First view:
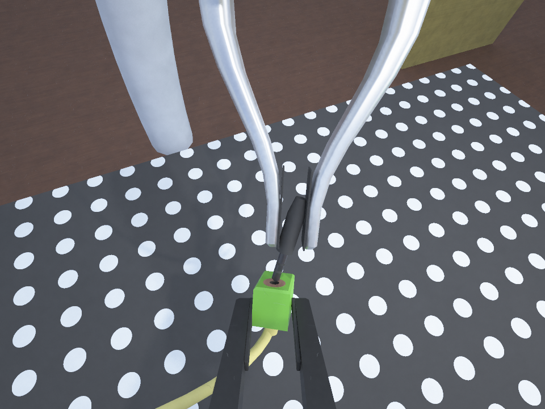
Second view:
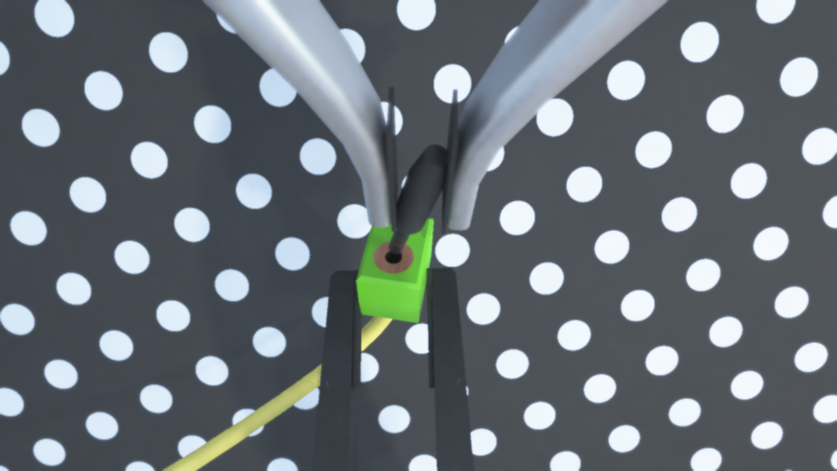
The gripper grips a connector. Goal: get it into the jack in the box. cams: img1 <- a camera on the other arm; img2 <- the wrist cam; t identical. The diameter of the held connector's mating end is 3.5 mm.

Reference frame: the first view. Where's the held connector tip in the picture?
(275, 279)

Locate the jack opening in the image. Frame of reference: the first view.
(274, 282)

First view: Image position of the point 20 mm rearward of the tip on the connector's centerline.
(288, 237)

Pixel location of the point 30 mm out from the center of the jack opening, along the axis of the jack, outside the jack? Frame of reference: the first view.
(279, 211)

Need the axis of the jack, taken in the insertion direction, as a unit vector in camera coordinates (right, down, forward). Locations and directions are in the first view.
[-0.06, 0.99, 0.10]

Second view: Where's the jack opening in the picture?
(393, 257)

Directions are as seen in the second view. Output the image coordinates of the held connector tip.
(395, 248)

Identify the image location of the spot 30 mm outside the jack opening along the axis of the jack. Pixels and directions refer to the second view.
(391, 163)

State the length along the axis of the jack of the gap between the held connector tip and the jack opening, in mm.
0.5 mm

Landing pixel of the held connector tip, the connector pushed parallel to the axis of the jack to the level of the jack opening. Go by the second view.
(395, 249)

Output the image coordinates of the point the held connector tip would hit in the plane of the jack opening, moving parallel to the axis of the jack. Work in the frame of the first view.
(275, 280)

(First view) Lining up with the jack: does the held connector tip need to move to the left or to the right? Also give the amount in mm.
left, 0.3 mm

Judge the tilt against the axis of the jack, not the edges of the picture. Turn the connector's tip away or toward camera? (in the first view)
toward

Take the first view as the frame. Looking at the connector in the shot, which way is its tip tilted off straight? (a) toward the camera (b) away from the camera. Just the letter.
b

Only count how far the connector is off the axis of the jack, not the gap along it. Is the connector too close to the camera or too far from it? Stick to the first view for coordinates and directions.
Too far

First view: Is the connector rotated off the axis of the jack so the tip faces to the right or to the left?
left

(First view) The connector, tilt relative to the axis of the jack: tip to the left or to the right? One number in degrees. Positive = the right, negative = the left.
-12.5

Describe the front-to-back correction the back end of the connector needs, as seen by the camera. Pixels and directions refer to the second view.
Leaning away from the camera

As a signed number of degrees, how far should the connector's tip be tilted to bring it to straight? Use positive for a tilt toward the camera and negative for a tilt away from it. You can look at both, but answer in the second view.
+10.7°
